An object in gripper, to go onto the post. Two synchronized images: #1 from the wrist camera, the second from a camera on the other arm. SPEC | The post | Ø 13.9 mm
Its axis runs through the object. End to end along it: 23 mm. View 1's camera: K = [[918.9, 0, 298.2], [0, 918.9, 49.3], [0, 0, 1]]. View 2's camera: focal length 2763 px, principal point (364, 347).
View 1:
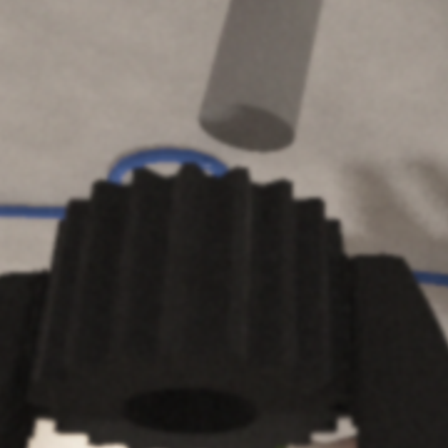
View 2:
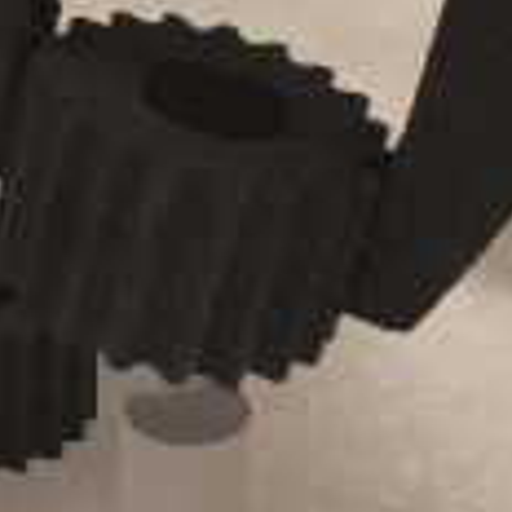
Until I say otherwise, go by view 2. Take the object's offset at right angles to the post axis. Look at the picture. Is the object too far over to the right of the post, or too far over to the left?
left
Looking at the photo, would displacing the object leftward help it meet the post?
No
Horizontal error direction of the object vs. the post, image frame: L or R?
L
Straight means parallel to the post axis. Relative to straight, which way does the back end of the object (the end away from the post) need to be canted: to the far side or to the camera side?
Camera side
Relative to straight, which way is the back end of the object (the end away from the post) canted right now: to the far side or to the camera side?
Far side
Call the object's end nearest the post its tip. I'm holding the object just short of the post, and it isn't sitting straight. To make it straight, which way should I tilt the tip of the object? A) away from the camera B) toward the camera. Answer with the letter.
A
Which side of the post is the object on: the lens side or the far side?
the lens side
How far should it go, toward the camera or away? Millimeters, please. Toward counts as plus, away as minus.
-0.9 mm
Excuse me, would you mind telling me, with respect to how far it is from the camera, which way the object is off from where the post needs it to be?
Too near the camera
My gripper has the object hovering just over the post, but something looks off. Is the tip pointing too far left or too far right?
Too far left.
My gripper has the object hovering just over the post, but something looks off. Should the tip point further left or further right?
Further right.
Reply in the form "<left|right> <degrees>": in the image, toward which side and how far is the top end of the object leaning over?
right 12
